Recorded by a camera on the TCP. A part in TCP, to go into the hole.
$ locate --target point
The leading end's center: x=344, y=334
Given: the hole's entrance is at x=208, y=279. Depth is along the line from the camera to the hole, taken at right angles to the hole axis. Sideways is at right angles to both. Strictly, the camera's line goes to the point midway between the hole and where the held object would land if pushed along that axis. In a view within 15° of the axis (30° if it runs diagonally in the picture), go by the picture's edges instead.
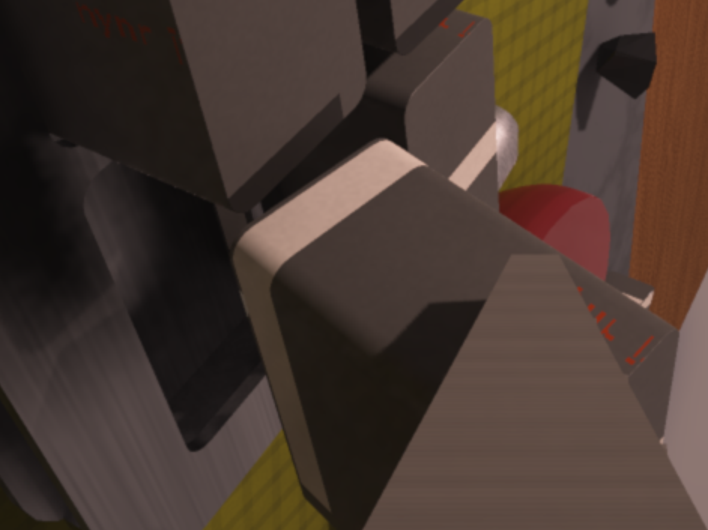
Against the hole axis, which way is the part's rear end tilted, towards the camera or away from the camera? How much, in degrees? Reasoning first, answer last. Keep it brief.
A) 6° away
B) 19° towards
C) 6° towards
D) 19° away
If it were straight, the part would be seen about 64° from end-on
It's seen about 58° from end-on
Its rear end leans 64 - 58 = 6° towards the camera, so its leading end points away from the camera
Answer: C
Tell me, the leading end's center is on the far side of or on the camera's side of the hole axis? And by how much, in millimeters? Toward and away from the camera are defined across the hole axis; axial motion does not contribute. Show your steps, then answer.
Leading end at x=344, y=334, hole at x=208, y=279
Gap along the axis ≈ 22.6 mm
Pushed straight in, it lands at x=205, y=270
Its miss has a component of 6.6 px towards the camera
Scale that way ≈ 4.28 px/mm
Offset = 6.6 / 4.28 = 1.5 mm
Answer: Camera's side, 1.5 mm
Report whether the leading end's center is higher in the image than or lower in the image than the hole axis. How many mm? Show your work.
Leading end at x=344, y=334, hole at x=208, y=279
Gap along the axis ≈ 22.6 mm
Pushed straight in, it lands at x=205, y=270
Its miss has a component of 7.6 px up in the image
Scale that way ≈ 7.87 px/mm
Offset = 7.6 / 7.87 = 1.0 mm
Answer: Higher, 1.0 mm
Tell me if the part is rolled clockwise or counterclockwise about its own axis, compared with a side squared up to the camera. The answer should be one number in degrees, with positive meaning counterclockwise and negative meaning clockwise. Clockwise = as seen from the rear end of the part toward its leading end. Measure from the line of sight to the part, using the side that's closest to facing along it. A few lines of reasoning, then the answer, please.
Across its leading end, its midline runs from x=271, y=393 to x=409, y=281
Square to the camera, that would run from x=282, y=408 to x=402, y=264
So it's rolled about 21° clockwise
Answer: -21
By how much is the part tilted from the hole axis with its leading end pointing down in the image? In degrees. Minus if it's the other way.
-12
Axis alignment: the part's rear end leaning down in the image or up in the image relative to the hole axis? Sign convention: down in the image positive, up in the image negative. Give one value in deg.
12
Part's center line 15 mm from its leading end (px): x=427, y=404
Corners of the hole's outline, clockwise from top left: x=74, y=191, x=225, y=69, x=296, y=338, x=193, y=461
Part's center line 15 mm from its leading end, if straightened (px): x=447, y=381
